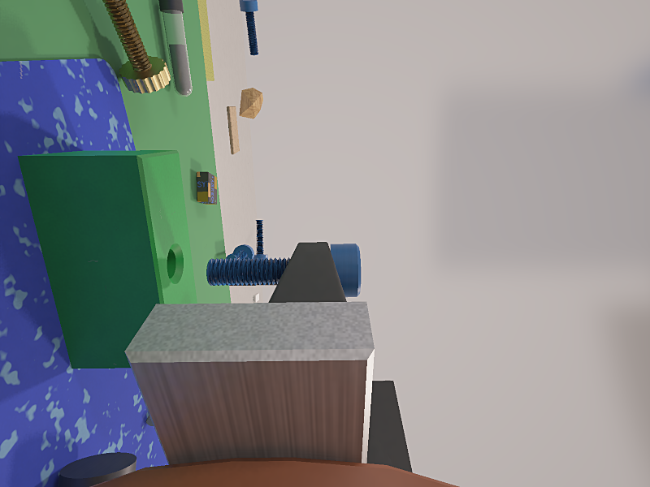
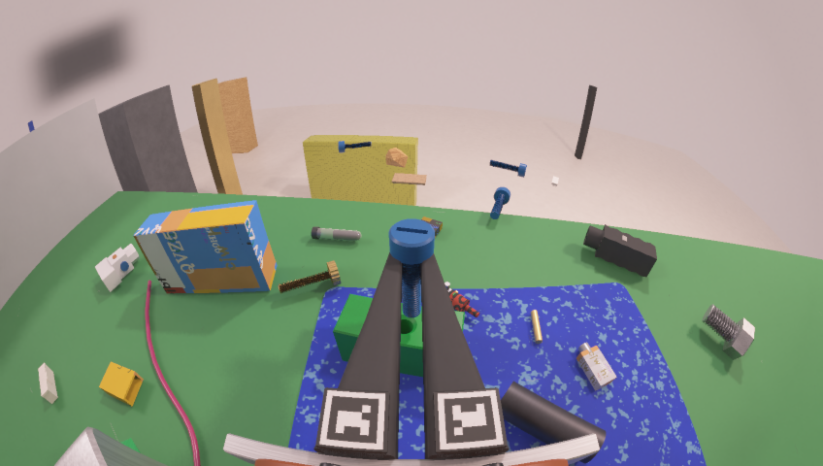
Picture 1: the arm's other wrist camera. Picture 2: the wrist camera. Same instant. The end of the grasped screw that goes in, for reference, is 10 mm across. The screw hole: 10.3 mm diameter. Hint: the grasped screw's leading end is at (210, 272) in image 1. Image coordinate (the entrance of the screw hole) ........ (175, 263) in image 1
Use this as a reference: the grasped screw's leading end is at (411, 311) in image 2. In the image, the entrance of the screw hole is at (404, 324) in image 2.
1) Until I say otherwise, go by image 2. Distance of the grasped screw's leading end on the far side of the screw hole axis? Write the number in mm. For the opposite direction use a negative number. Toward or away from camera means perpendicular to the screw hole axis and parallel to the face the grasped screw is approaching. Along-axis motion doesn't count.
0.6
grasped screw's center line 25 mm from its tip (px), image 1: (280, 271)
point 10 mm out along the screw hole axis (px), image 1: (204, 263)
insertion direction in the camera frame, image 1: [-1.00, 0.01, -0.01]
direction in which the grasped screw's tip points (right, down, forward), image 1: [-1.00, 0.01, 0.01]
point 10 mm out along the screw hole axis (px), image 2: (404, 313)
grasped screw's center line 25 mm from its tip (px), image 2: (411, 278)
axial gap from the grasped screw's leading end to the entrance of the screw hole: 11.4 mm
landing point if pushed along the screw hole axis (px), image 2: (411, 323)
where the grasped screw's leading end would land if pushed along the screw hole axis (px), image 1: (178, 272)
